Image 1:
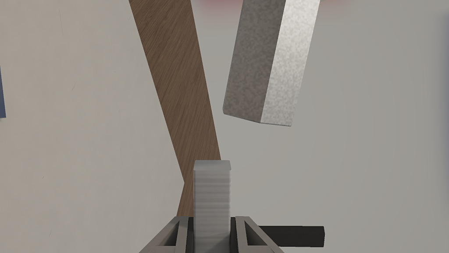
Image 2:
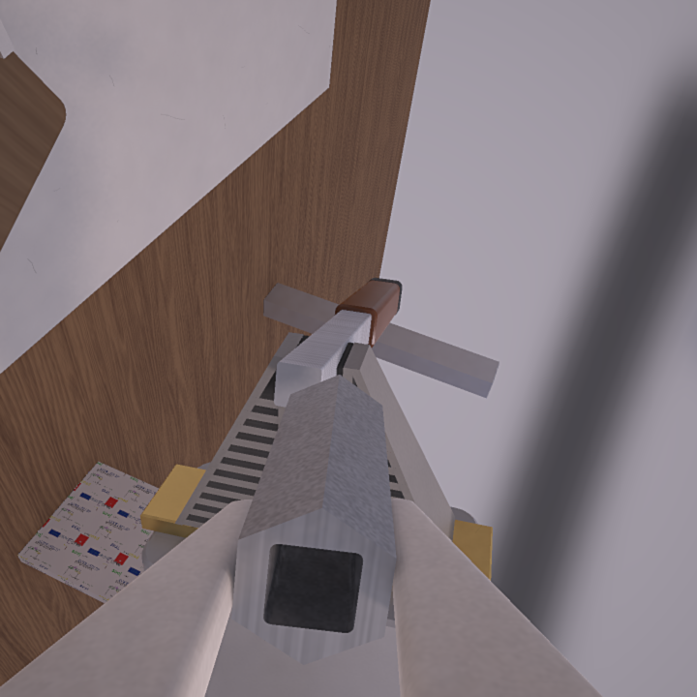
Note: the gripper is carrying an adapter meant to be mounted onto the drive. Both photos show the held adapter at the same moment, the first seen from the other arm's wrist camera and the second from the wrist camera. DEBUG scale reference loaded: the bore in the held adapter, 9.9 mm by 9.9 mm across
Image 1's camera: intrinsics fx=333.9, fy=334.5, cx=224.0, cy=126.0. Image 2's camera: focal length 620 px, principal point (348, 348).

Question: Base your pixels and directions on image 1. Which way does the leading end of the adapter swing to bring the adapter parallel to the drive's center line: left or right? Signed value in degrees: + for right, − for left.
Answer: 10
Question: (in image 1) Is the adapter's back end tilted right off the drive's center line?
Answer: Yes
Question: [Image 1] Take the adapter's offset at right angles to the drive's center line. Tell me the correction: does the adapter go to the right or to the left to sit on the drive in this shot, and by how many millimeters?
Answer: To the left, 10.7 millimeters
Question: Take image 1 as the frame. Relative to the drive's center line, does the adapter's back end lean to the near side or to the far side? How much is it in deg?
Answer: Far side, 1 degree
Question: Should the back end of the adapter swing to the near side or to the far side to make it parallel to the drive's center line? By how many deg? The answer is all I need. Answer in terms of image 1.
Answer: Near side, 1 degree
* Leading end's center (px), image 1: (255, 117)
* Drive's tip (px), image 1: (212, 165)
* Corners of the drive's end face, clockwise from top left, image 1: (195, 160), (229, 160), (231, 170), (193, 170)
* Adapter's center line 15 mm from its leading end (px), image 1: (267, 58)
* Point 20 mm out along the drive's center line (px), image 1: (213, 88)
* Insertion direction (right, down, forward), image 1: [-0.01, 0.98, 0.17]
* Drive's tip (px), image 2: (297, 387)
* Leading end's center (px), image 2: (333, 424)
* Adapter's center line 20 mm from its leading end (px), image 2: (327, 471)
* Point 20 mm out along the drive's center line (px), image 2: (265, 420)
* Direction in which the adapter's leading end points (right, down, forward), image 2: [0.02, -0.24, 0.97]
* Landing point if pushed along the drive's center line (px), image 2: (347, 402)
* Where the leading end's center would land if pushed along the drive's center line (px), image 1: (253, 166)
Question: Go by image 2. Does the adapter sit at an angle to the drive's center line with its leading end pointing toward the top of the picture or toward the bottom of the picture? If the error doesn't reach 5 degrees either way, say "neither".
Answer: neither
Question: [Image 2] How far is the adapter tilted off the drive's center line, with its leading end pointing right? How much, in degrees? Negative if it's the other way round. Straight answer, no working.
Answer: -10
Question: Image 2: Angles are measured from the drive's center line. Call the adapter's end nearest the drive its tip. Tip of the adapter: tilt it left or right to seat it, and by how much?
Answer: Right by 10°
